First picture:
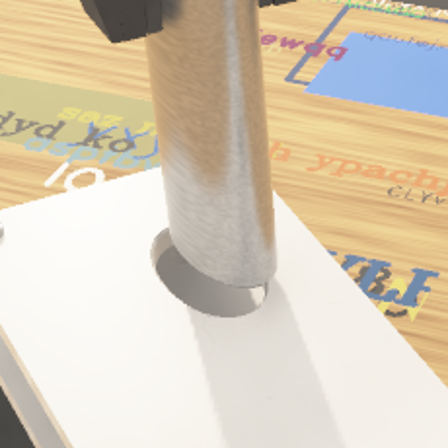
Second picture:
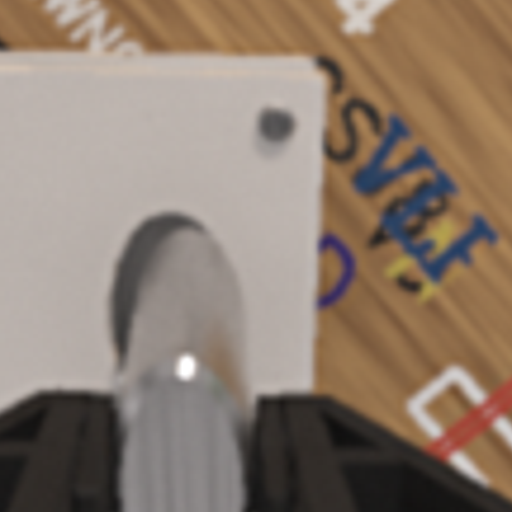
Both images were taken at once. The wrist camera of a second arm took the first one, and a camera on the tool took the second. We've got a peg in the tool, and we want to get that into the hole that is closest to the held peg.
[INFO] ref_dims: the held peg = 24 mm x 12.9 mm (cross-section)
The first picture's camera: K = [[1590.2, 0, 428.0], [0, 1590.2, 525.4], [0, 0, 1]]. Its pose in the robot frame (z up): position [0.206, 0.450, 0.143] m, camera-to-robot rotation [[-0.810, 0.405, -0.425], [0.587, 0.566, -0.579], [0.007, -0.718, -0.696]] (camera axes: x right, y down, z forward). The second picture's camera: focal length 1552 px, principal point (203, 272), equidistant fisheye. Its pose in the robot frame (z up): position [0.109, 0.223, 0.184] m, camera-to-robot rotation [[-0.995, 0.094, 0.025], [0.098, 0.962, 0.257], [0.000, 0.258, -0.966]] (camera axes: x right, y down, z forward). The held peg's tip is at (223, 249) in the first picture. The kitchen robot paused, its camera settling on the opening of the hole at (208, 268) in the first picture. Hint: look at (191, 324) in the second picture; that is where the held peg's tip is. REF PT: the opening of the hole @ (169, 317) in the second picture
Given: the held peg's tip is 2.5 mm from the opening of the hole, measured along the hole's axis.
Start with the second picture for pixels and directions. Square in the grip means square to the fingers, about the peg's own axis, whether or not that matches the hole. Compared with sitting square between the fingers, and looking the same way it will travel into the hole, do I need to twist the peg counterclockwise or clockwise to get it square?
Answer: clockwise
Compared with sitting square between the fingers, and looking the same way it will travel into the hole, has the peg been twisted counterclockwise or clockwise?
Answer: counterclockwise
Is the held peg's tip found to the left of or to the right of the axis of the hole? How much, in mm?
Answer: 2.6 mm right
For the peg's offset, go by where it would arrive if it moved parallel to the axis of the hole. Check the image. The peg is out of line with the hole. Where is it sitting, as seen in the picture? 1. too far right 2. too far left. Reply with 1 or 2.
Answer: 1
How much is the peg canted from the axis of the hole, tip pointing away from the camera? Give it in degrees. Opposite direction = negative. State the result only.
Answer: 0
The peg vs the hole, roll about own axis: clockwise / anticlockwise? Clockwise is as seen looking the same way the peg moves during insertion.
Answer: Anticlockwise
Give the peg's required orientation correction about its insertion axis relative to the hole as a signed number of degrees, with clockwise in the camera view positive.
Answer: 3°
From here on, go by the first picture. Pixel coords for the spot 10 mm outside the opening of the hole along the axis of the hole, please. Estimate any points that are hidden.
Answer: (202, 209)
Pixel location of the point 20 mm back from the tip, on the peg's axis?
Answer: (210, 127)
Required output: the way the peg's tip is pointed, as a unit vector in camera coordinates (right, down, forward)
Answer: [0.00, 0.71, 0.70]
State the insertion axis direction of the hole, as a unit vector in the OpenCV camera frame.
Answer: [-0.01, 0.72, 0.70]
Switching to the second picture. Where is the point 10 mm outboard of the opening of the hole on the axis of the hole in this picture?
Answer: (167, 342)
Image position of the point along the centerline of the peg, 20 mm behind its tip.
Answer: (188, 380)
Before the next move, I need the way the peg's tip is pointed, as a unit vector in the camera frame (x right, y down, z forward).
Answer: [0.01, -0.26, 0.97]
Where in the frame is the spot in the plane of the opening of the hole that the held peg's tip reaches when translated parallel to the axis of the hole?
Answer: (191, 318)
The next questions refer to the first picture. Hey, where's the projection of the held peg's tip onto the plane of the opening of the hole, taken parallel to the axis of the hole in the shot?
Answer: (224, 263)
